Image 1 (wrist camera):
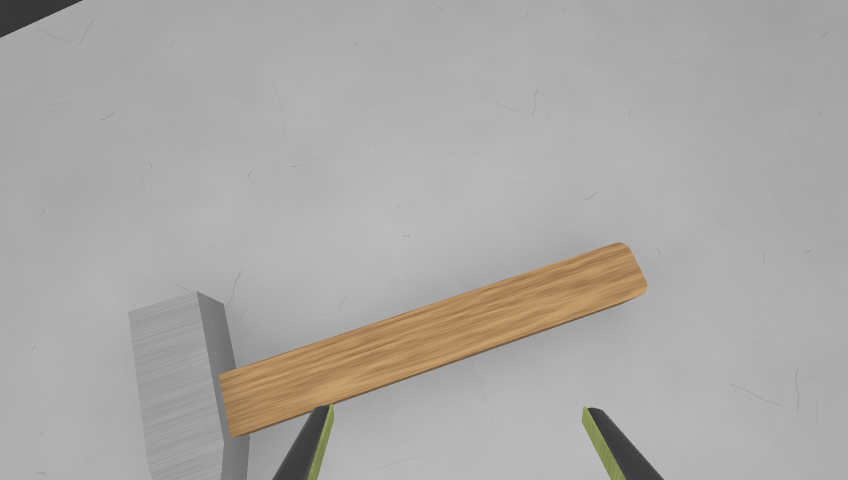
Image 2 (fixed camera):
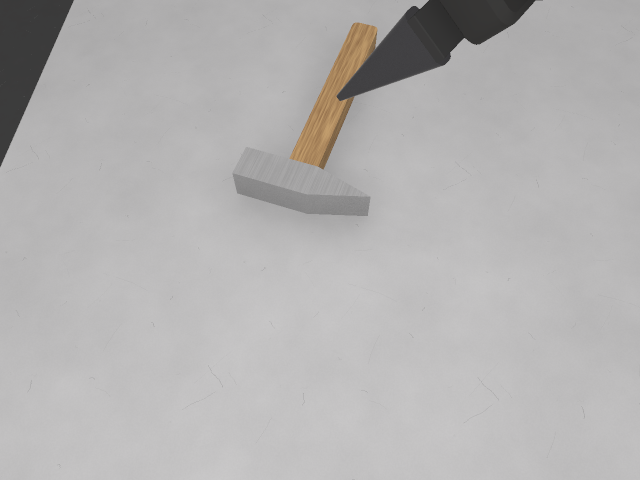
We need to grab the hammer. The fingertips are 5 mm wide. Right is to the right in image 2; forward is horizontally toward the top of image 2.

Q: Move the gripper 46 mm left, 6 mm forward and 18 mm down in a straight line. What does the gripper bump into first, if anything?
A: Nothing
